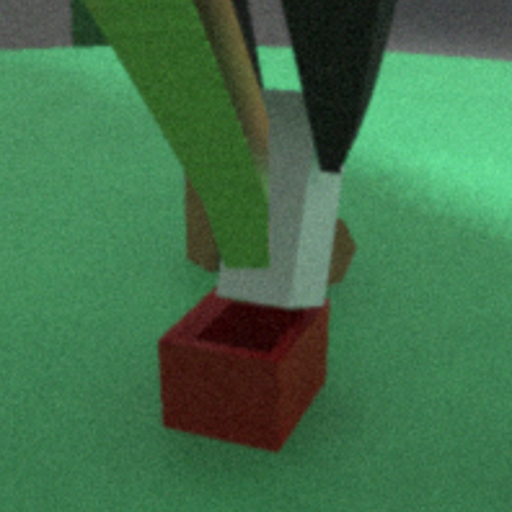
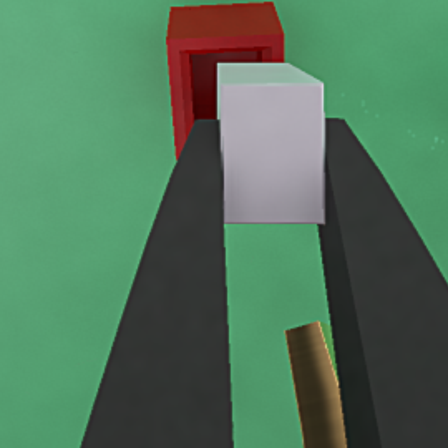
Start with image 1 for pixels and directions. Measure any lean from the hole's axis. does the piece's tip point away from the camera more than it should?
no
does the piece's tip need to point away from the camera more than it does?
yes
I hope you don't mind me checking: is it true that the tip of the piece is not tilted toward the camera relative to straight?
No
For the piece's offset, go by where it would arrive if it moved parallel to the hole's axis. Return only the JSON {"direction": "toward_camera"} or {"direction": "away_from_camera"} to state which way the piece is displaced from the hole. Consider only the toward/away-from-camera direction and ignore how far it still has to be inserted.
{"direction": "toward_camera"}
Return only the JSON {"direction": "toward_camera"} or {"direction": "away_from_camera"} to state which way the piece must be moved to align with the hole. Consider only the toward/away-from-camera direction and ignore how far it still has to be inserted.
{"direction": "away_from_camera"}
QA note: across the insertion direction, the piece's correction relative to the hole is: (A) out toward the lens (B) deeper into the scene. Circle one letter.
B
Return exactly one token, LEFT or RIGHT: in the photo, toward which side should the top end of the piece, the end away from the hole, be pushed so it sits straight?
LEFT
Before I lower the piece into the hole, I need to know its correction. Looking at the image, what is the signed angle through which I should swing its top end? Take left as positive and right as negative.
8°
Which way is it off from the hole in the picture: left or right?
Right
